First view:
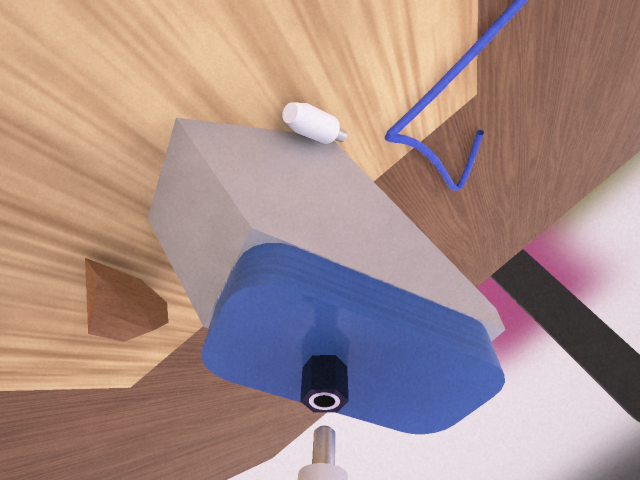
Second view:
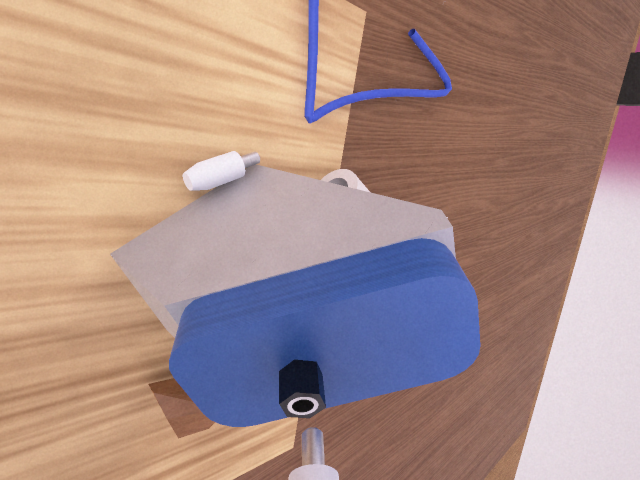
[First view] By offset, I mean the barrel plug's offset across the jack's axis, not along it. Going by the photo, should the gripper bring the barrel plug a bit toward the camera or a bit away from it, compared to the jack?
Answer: A bit toward the camera, 2.8 mm.

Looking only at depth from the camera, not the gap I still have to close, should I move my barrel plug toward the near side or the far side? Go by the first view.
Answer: Toward the near side.

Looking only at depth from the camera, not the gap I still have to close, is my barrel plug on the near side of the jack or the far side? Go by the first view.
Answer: It's on the far side.
